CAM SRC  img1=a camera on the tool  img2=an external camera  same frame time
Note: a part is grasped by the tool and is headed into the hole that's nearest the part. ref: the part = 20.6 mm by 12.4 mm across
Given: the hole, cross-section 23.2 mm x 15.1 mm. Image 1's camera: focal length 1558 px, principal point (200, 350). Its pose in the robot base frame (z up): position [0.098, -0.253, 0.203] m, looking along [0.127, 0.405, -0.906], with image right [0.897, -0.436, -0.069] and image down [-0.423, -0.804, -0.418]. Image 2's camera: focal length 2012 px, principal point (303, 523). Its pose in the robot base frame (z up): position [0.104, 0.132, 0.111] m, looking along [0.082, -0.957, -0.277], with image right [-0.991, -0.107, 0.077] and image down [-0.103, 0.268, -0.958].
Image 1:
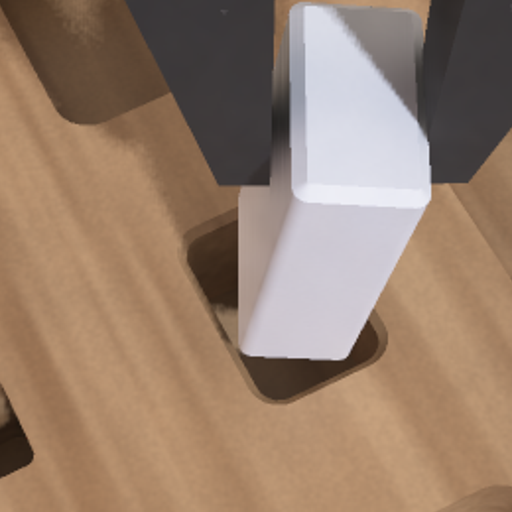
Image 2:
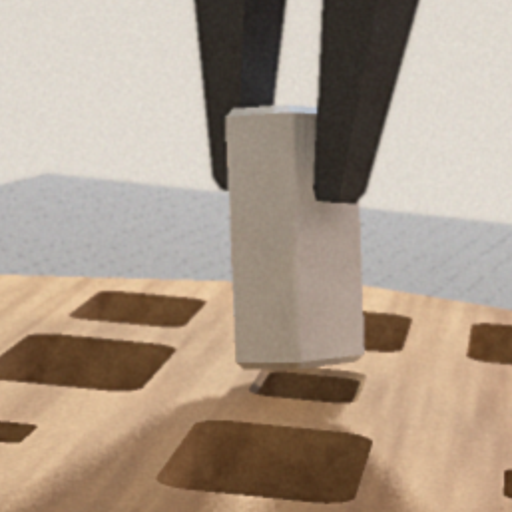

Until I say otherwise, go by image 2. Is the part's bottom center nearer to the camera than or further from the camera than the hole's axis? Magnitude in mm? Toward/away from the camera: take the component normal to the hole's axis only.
0 mm
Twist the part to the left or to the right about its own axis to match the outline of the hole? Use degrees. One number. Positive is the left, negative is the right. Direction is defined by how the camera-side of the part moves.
-26
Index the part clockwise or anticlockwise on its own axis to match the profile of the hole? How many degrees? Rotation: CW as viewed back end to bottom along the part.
Anticlockwise, 26 degrees
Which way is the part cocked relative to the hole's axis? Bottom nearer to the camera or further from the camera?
Nearer
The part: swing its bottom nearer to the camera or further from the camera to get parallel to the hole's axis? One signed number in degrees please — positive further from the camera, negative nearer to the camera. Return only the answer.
8
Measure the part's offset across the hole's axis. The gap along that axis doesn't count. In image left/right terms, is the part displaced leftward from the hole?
Yes
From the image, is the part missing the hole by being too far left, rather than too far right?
Yes
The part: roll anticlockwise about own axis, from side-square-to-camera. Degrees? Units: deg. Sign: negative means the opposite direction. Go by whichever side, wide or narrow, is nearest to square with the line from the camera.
-33
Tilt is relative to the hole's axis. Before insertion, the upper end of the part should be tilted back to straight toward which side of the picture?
Right
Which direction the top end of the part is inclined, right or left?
It is inclined to the left.
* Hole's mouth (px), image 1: (280, 293)
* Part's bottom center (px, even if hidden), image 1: (291, 276)
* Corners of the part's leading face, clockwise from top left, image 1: (247, 202), (333, 207), (337, 353), (247, 349)
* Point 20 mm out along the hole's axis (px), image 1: (276, 205)
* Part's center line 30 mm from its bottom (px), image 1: (340, 149)
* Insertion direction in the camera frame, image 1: [0.07, 0.42, 0.91]
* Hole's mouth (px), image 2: (309, 383)
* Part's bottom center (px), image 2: (301, 365)
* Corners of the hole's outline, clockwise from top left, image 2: (271, 364), (362, 373), (350, 403), (252, 393)
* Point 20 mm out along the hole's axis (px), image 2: (319, 257)
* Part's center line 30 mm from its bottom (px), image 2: (294, 173)
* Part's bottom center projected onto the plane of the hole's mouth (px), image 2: (299, 382)
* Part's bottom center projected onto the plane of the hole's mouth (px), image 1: (292, 287)
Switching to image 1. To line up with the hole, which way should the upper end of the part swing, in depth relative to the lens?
Away from the lens
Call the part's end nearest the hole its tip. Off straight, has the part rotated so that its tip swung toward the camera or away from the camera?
Away from the camera
